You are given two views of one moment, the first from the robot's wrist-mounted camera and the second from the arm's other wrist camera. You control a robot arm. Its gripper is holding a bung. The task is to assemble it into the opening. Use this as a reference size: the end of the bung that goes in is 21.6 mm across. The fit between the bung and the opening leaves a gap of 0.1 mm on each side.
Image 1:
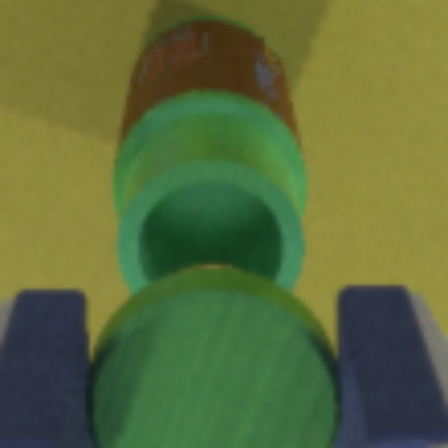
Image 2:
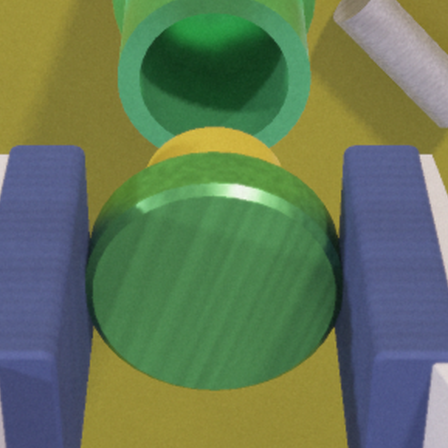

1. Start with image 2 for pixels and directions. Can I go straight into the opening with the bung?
Yes. It's lined up and straight, so guide it straight in.
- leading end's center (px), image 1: (212, 330)
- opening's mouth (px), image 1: (210, 249)
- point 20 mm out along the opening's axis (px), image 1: (211, 302)
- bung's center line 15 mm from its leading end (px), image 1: (213, 381)
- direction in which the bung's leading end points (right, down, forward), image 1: [-0.05, -0.21, 0.98]
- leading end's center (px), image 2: (214, 189)
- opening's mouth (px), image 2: (214, 81)
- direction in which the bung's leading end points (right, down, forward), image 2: [0.00, -0.58, 0.81]
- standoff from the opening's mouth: 29.3 mm
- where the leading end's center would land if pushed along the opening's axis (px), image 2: (214, 80)
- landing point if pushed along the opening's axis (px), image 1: (210, 249)
